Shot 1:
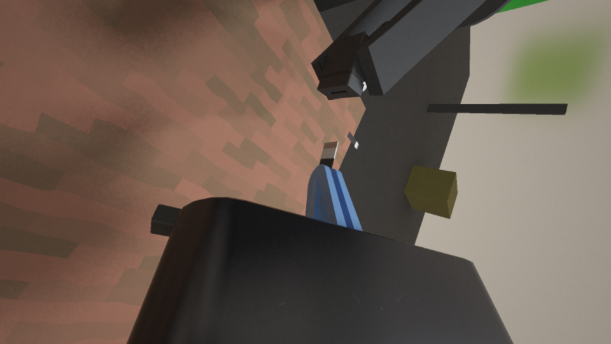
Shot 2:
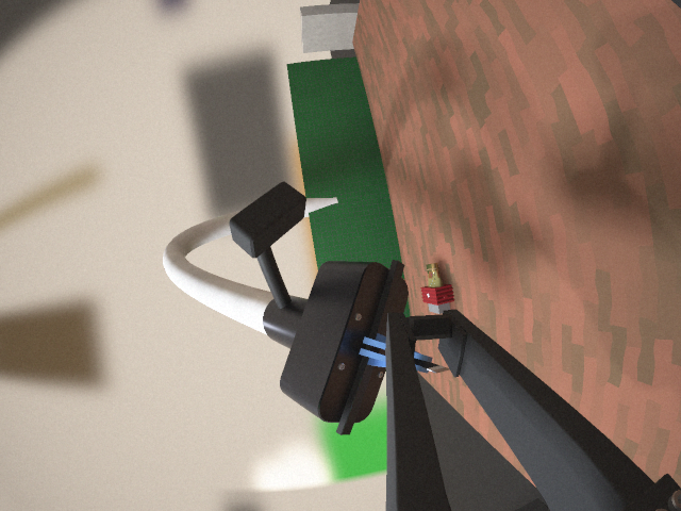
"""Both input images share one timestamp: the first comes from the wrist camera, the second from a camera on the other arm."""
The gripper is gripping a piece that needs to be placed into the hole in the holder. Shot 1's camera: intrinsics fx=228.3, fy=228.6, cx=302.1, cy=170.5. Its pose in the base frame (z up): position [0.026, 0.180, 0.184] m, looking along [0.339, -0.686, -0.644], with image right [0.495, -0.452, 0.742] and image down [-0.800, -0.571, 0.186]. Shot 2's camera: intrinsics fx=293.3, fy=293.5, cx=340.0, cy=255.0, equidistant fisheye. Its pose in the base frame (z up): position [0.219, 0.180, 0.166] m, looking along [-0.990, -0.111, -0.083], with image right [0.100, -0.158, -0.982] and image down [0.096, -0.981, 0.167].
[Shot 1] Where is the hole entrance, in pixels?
[337, 92]

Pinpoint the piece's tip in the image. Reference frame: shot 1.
[331, 142]

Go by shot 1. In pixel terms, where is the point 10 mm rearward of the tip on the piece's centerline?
[327, 158]

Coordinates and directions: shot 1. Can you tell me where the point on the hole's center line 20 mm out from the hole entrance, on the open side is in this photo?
[323, 136]

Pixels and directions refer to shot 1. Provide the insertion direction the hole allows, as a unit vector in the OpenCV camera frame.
[0.31, -0.95, 0.03]

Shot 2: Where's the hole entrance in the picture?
[417, 329]

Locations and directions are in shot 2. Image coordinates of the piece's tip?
[442, 371]

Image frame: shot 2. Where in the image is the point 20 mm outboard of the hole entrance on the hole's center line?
[407, 330]

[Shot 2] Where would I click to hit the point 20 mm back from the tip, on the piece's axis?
[425, 364]

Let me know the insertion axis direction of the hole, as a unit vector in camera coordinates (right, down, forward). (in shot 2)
[0.00, -0.28, -0.96]

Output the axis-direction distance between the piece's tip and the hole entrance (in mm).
16.0 mm

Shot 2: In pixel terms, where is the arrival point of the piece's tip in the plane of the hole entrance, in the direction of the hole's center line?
[453, 373]

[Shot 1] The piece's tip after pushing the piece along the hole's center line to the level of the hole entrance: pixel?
[340, 115]

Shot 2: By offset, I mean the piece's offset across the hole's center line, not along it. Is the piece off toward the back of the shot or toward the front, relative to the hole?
Toward the back

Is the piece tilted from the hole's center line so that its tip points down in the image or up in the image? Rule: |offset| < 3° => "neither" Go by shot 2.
Down

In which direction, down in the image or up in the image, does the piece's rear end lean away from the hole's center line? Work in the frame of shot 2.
Up

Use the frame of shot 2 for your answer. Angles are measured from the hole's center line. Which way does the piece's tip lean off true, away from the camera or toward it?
Away

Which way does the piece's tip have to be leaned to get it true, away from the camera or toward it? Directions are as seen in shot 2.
Toward

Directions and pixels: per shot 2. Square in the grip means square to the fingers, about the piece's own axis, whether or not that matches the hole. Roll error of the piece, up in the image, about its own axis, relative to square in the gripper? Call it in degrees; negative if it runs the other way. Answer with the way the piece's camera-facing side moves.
-24

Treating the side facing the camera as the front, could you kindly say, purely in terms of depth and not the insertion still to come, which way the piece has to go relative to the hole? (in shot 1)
Toward the front
